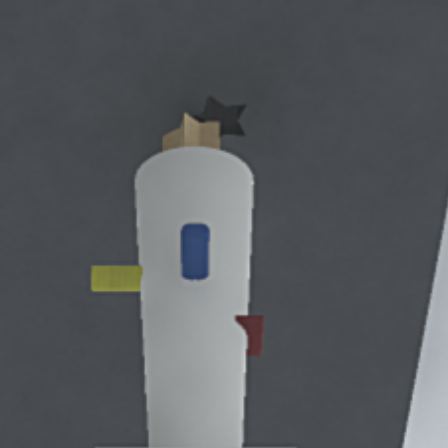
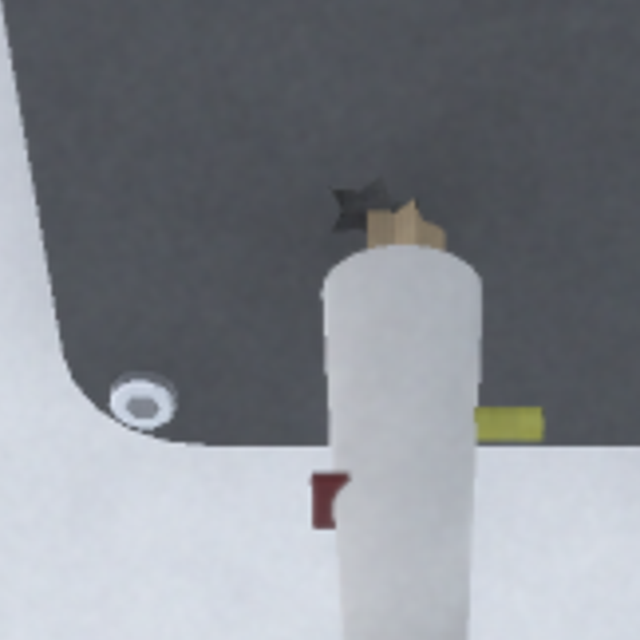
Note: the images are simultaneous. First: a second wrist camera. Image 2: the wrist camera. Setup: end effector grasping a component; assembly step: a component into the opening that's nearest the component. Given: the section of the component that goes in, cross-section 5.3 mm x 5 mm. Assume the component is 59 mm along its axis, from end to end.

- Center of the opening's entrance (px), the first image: (218, 120)
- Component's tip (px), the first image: (193, 134)
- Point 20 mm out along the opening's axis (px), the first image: (222, 278)
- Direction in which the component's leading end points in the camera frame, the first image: [0.00, -0.76, 0.65]
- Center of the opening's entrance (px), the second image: (368, 210)
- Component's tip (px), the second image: (402, 228)
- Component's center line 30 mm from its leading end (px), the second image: (404, 575)
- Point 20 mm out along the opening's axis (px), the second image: (365, 424)
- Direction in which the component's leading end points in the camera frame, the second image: [0.00, -0.76, 0.65]
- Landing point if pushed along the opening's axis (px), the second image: (402, 209)
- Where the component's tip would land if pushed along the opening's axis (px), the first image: (193, 120)
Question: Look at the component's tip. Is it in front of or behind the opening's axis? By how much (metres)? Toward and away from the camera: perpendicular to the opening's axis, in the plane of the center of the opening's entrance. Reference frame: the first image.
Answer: 0.0000 m
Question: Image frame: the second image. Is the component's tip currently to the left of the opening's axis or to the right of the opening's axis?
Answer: Right
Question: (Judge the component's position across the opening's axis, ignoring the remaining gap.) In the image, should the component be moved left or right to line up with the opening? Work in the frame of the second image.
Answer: Left
